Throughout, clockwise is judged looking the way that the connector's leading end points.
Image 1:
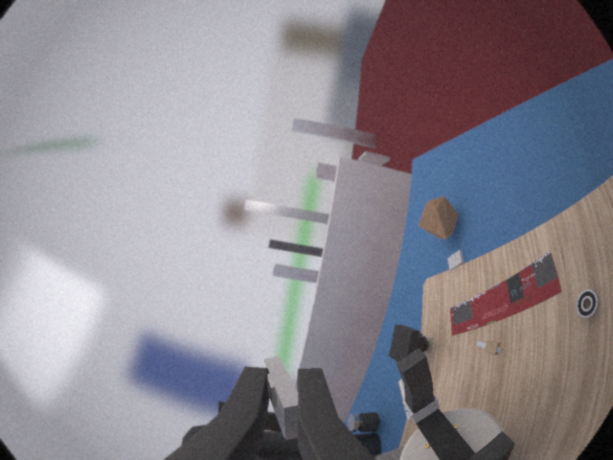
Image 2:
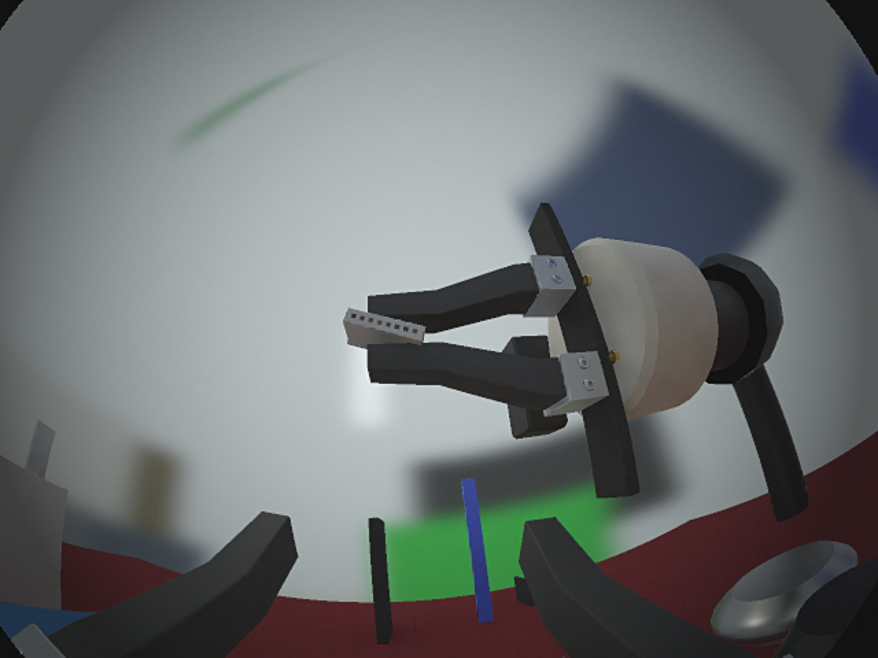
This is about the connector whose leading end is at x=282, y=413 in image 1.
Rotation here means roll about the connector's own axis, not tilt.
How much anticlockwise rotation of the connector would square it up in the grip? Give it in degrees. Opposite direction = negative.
-18
